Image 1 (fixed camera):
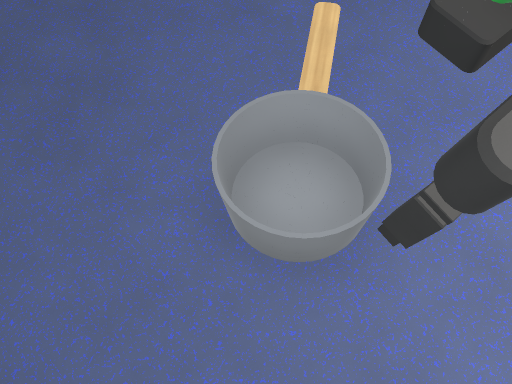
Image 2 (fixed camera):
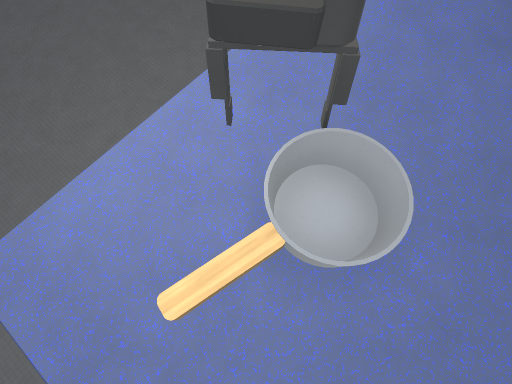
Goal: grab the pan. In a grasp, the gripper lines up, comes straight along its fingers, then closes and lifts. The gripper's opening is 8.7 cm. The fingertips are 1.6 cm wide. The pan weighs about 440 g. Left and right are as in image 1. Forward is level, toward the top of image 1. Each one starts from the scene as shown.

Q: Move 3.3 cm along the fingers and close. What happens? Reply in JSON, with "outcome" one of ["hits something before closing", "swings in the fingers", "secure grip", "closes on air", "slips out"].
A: {"outcome": "closes on air"}

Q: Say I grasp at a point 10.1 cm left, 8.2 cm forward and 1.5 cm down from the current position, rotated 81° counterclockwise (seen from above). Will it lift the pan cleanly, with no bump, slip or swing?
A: No.
